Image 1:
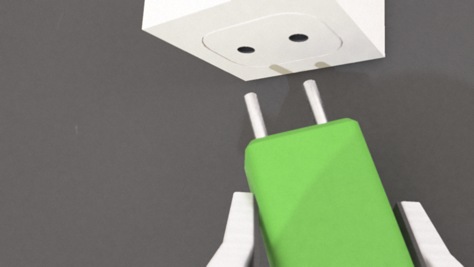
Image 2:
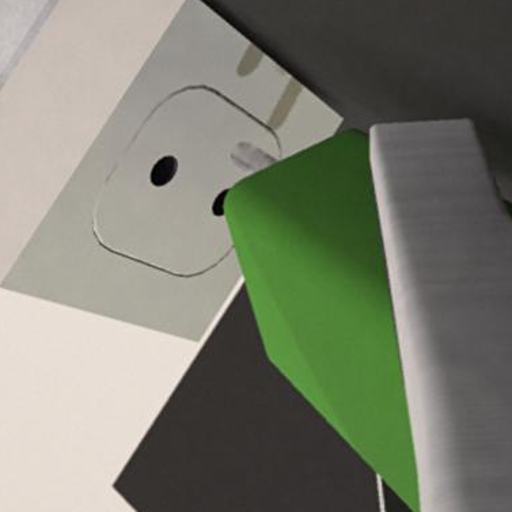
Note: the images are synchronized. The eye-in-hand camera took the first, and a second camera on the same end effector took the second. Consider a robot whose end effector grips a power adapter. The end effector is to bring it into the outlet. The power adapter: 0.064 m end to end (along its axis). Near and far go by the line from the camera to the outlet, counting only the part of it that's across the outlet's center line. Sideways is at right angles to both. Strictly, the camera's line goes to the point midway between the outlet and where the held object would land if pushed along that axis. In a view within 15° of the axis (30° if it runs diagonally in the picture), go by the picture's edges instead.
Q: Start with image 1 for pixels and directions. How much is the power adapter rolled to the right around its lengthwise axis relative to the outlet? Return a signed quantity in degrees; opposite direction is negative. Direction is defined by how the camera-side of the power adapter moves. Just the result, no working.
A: 36.9

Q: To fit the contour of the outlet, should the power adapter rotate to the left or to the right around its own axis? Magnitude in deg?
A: 36.9 degrees left

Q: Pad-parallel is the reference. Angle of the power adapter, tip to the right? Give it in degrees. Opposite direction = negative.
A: -16.6

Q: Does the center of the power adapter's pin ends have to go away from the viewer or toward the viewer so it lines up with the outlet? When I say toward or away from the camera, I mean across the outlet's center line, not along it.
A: toward

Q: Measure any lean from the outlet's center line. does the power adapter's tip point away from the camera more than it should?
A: yes

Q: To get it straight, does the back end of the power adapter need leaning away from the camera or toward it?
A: Away from the camera
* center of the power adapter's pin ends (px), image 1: (279, 89)
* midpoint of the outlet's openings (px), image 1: (271, 44)
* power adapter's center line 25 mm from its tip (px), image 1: (302, 163)
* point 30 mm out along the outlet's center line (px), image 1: (266, 139)
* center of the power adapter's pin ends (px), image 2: (256, 202)
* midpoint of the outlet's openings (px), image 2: (195, 187)
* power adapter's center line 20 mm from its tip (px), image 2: (318, 249)
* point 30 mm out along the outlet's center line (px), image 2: (317, 277)
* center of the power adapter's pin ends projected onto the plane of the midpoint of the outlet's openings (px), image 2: (204, 166)
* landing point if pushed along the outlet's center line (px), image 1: (280, 48)
